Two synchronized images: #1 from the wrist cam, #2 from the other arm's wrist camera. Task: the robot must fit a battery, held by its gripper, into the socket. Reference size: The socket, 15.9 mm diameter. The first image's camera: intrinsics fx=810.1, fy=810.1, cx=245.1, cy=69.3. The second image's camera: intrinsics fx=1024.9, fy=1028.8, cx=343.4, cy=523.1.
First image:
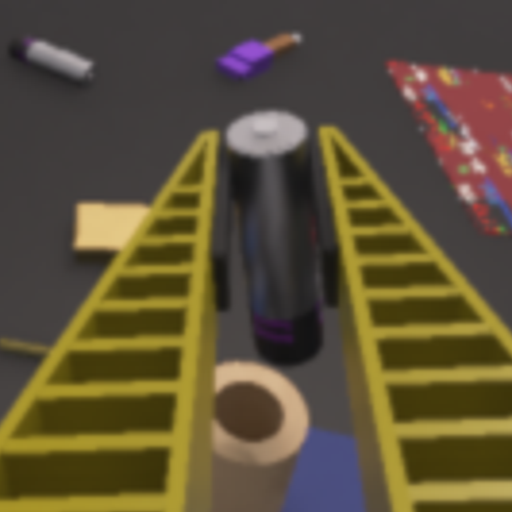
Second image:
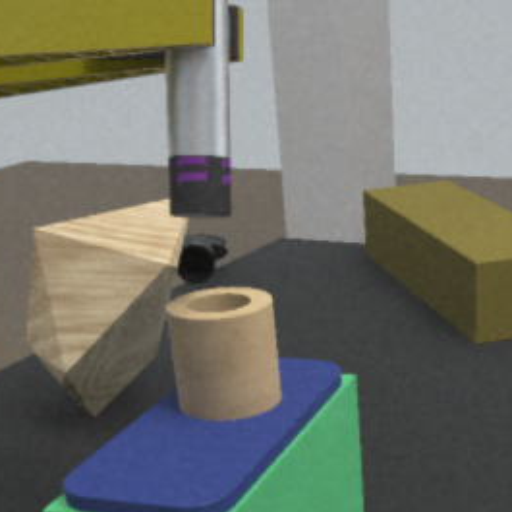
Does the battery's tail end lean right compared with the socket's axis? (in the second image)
Yes
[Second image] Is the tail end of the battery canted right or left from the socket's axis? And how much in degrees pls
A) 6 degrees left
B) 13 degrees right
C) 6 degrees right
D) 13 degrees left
C
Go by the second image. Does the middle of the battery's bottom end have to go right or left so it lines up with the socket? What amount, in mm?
Right, 1.8 mm
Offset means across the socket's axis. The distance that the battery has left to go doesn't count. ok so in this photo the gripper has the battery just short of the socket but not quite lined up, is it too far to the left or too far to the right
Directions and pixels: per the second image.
too far to the left
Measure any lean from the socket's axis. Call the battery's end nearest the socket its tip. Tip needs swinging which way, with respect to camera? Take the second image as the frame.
Away from the camera.
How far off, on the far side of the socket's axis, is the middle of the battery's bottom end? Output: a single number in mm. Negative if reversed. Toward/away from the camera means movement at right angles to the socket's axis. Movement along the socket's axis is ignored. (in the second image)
-4.1
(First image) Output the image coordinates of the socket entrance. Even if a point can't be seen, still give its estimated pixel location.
(248, 410)
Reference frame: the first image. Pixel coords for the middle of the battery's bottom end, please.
(288, 341)
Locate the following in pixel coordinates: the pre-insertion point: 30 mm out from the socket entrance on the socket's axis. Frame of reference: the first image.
(275, 306)
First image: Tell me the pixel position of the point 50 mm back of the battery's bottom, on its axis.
(265, 131)
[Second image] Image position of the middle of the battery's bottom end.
(200, 216)
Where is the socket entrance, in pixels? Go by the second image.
(219, 302)
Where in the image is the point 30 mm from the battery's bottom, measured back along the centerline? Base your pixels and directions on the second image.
(197, 77)
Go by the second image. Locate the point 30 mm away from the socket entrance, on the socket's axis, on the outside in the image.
(203, 175)
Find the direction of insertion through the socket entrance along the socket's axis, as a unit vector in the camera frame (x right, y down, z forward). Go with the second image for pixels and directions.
[0.06, 0.87, 0.48]
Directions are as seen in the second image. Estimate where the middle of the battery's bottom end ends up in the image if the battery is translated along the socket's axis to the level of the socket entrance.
(212, 308)
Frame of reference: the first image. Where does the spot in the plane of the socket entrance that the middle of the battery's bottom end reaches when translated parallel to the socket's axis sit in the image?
(268, 414)
